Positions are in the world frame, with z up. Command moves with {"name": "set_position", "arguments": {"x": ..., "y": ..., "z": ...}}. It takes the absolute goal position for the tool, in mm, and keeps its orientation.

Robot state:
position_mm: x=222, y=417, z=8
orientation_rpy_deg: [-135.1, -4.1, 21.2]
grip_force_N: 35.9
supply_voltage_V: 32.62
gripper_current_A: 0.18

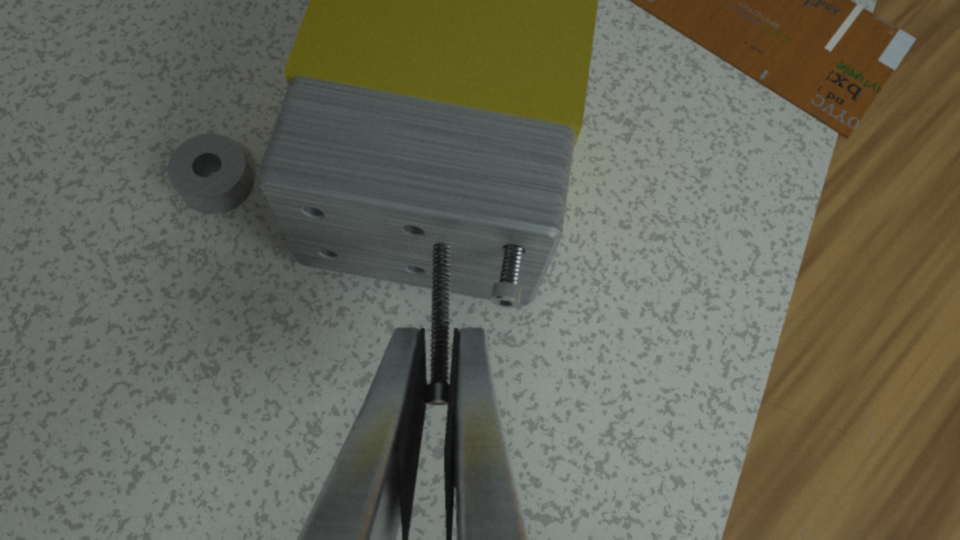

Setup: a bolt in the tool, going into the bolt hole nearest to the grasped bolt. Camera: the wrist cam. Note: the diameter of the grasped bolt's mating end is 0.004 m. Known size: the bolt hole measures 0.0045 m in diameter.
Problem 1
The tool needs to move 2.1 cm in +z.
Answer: {"name": "set_position", "arguments": {"x": 222, "y": 417, "z": 29}}
